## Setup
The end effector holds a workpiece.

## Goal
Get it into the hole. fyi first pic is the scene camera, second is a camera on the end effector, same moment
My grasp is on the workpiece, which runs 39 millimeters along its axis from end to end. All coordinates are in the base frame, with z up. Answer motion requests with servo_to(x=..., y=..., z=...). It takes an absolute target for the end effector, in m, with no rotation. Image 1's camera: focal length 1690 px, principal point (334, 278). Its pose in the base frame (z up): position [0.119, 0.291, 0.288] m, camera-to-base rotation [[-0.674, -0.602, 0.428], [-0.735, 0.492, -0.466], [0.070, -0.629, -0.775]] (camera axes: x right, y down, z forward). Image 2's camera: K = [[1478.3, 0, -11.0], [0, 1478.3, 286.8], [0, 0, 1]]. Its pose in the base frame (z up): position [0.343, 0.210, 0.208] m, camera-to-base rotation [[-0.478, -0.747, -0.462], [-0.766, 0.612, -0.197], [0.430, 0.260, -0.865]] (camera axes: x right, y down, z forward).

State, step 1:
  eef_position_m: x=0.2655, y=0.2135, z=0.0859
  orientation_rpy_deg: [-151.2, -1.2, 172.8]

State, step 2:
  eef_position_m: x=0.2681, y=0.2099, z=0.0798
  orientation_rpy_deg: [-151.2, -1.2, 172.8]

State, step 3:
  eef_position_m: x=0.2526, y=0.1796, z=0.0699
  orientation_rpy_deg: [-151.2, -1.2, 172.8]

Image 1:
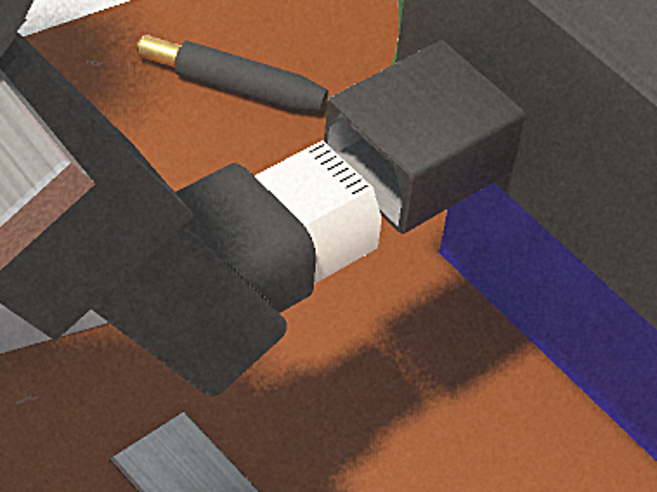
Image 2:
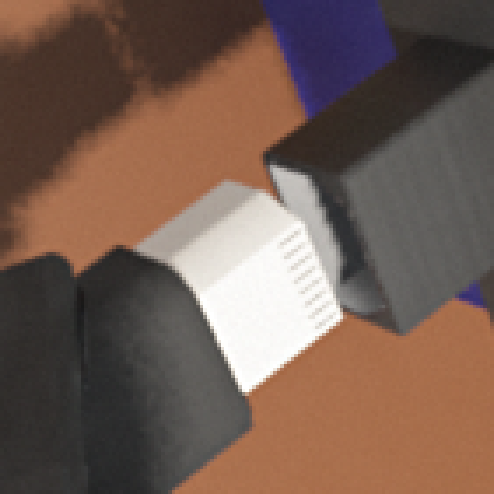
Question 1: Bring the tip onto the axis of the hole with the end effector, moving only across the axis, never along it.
servo_to(x=0.2526, y=0.1796, z=0.0730)

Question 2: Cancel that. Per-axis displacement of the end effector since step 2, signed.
x=-0.0155, y=-0.0303, z=-0.0099
